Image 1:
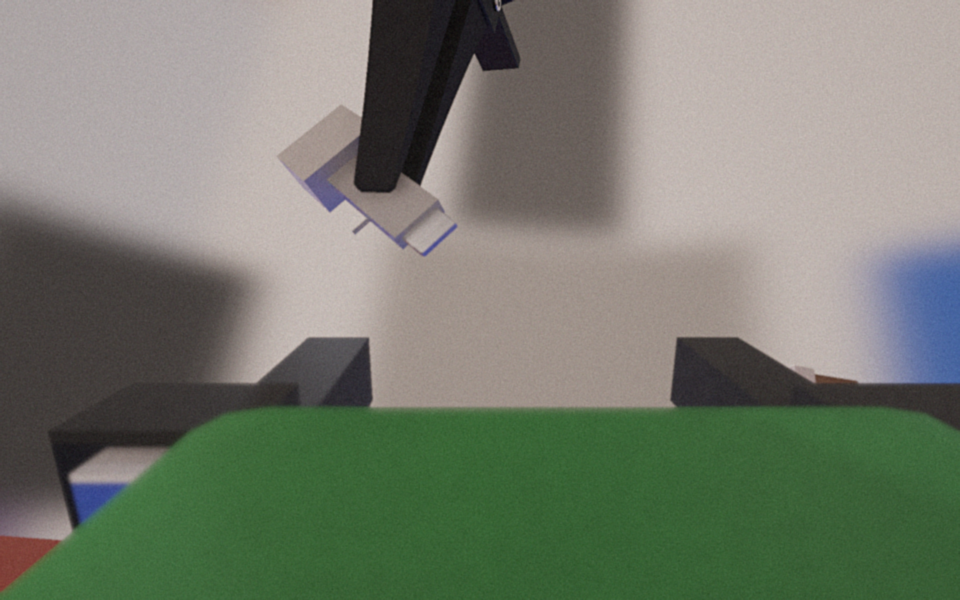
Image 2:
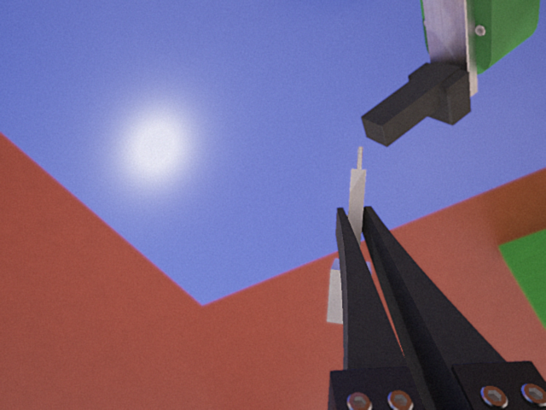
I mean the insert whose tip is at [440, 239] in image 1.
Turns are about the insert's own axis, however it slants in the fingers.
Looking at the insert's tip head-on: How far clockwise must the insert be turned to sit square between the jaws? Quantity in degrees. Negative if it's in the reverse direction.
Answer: -13
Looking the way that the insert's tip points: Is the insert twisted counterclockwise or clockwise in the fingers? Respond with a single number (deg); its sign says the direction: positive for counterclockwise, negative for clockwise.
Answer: 13
